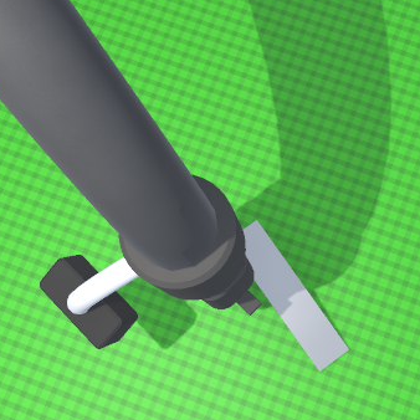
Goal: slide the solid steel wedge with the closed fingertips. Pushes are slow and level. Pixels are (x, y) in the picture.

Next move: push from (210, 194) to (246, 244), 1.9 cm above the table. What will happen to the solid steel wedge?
It slides along with almost no turn.
